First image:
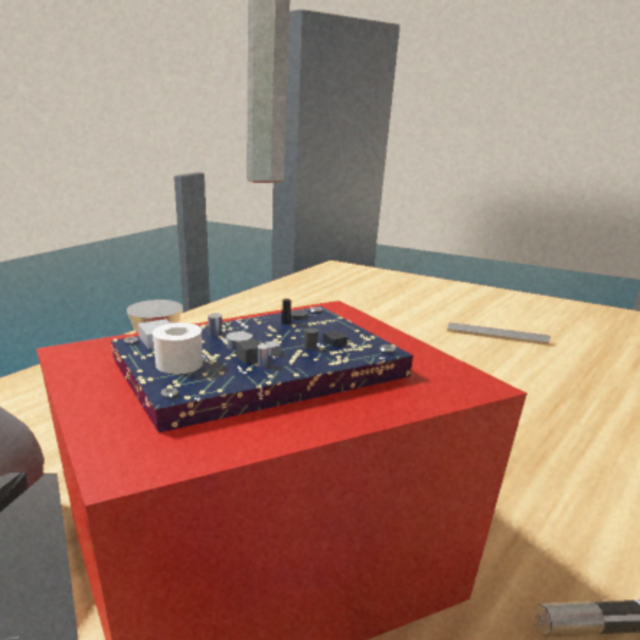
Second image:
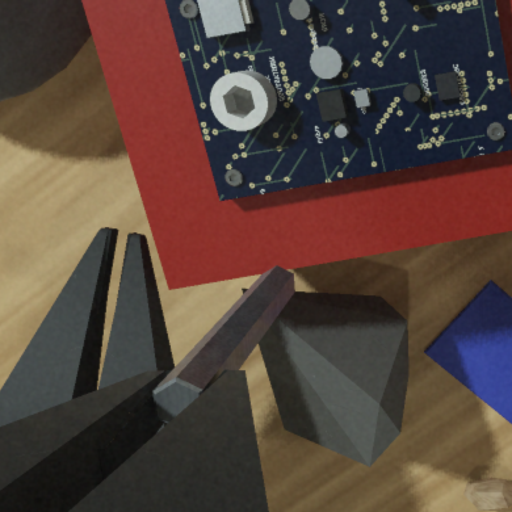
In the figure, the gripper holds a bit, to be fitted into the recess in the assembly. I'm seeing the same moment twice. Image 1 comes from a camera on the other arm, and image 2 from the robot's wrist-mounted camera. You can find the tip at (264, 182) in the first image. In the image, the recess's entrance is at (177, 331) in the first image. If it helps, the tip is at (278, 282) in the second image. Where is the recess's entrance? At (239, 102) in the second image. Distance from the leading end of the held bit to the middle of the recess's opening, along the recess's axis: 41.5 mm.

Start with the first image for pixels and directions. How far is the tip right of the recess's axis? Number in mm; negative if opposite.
+22.1

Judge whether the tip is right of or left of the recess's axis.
Right

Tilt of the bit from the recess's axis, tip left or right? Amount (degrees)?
Left, 1 deg

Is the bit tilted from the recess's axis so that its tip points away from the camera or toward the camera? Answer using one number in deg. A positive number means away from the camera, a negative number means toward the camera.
-3

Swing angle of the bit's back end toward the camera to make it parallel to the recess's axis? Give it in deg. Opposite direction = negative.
+3

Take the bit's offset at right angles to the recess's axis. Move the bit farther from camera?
Yes

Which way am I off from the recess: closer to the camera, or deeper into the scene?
Closer to the camera.

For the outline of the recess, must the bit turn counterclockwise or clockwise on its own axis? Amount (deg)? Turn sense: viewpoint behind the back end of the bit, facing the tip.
Counterclockwise, 9 deg
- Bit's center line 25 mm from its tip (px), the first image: (268, 30)
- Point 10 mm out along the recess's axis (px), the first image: (174, 296)
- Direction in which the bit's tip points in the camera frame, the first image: [0.01, 0.89, 0.46]
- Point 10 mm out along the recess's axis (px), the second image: (227, 105)
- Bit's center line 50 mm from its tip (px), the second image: (217, 357)
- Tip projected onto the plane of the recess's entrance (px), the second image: (314, 236)
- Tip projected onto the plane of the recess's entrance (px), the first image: (263, 371)
